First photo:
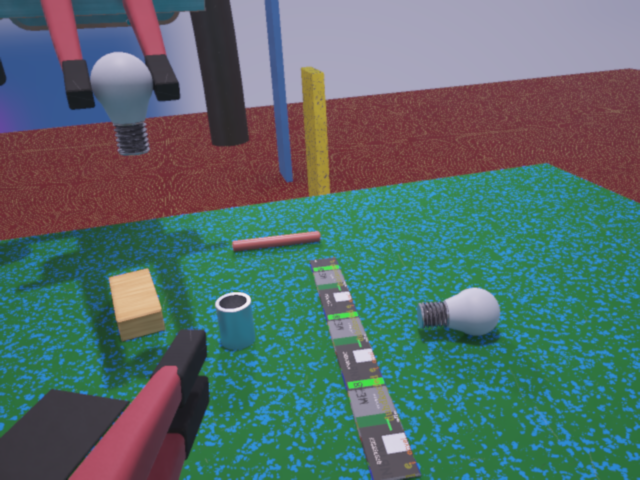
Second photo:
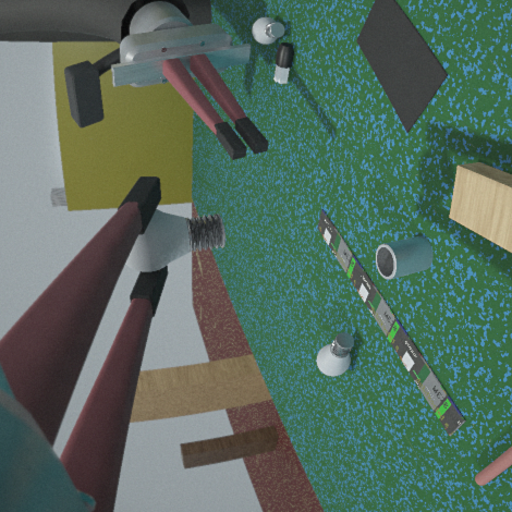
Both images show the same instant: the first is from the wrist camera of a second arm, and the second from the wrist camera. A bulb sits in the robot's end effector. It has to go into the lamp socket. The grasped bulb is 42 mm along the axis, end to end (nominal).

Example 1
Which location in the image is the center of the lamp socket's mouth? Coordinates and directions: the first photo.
(233, 301)
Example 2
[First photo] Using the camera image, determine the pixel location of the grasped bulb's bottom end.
(134, 151)
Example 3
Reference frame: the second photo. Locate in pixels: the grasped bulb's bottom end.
(221, 230)
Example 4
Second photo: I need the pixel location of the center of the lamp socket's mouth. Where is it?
(385, 261)
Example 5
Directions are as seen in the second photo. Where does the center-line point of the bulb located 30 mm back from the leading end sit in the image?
(145, 239)
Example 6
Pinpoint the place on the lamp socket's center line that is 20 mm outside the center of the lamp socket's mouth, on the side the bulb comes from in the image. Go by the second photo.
(351, 269)
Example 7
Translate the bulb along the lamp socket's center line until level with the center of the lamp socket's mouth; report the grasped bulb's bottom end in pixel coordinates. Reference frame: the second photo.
(400, 205)
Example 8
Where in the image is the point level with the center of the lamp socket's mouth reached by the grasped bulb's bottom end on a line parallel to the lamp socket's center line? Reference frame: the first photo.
(167, 313)
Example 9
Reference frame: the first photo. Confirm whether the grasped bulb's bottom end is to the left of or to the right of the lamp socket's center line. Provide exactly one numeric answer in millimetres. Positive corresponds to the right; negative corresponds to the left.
-33
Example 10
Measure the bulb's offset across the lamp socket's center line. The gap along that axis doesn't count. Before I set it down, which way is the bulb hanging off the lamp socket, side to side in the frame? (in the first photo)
Left
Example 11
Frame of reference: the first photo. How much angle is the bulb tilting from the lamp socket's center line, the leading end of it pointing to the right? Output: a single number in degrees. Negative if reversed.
-2
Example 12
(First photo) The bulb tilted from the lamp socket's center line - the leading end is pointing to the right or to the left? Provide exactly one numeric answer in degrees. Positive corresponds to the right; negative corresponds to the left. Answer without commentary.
-2
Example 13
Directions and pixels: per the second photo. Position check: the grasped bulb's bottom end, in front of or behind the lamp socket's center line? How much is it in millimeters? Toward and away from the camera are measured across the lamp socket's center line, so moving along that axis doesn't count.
in front, 22 mm
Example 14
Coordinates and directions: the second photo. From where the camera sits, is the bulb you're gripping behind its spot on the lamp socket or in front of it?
In front
